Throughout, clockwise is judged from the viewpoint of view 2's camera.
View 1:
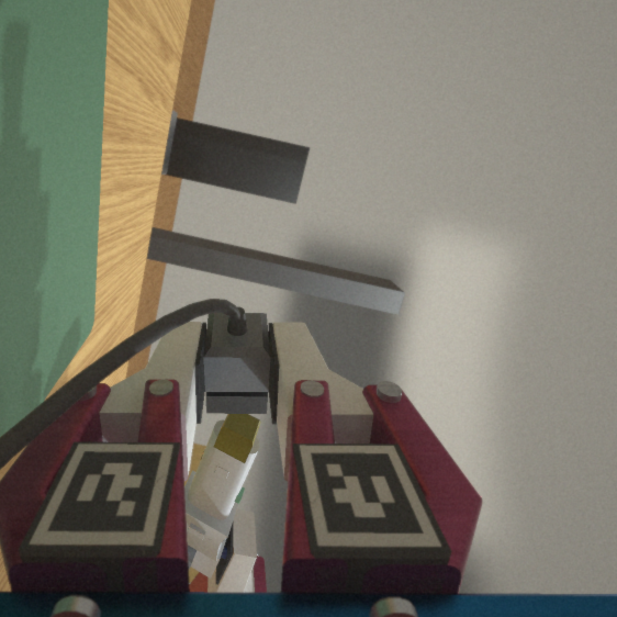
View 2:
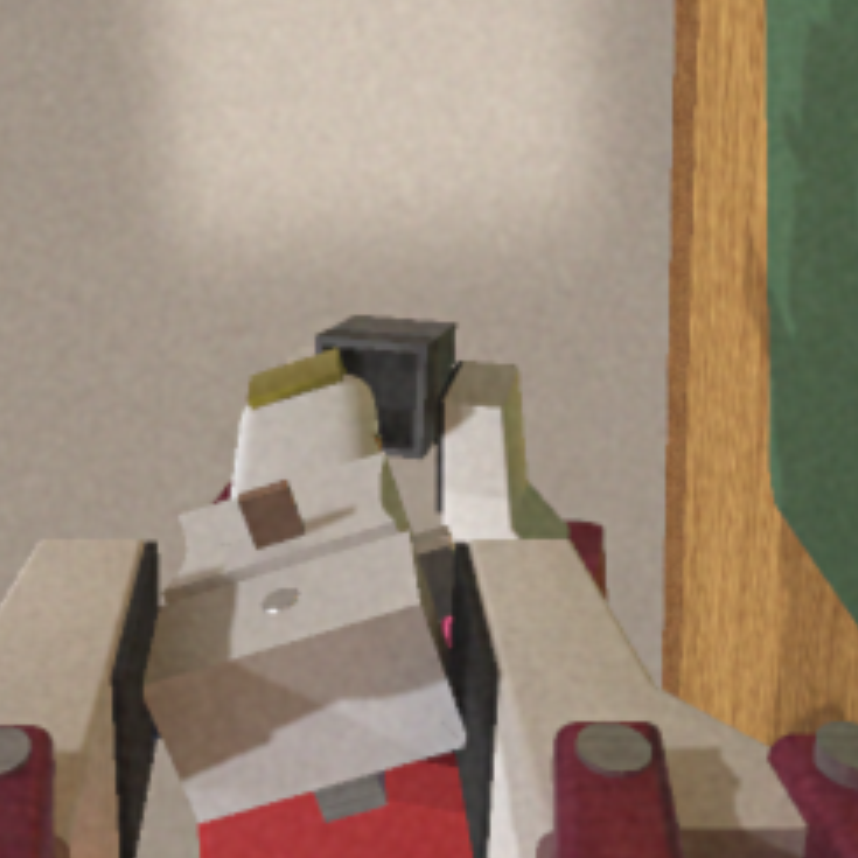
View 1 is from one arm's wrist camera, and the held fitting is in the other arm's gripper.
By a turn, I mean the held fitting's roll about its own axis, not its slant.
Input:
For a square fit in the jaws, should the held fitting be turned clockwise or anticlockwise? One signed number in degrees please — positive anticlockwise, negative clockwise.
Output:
-19

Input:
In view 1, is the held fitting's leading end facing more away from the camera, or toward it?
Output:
toward
